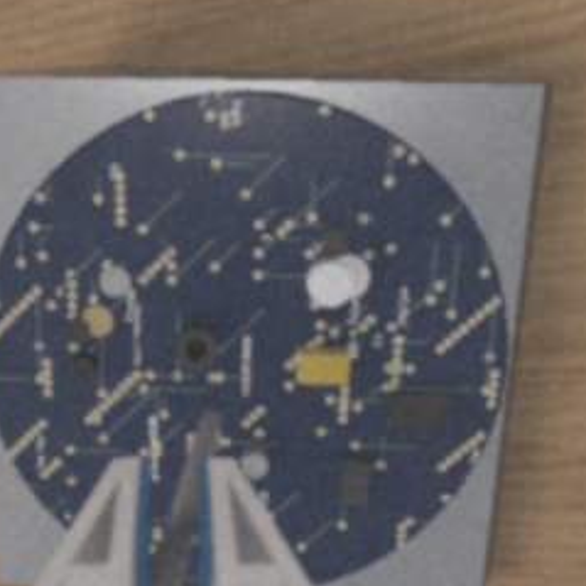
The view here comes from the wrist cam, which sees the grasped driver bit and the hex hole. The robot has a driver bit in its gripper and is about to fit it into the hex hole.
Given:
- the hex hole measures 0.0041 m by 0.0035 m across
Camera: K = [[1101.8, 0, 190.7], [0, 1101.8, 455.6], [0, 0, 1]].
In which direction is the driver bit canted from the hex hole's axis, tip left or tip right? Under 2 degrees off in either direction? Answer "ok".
Right
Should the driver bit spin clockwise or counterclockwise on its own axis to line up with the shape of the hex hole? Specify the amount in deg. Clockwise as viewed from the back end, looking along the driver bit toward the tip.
Unclear from this view: probably between 17 degrees clockwise and 14 degrees counterclockwise. I'd look again from closer, or from another side.
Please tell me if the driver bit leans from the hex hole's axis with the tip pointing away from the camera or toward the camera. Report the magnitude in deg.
Away, 1 degree
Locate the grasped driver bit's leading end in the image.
(212, 419)
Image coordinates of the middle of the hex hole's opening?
(196, 350)
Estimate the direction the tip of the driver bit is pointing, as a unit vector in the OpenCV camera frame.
[0.11, -0.35, 0.93]
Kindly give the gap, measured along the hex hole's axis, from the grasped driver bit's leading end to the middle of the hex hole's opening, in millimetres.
34.0 mm
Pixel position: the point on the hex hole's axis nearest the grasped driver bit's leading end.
(185, 419)
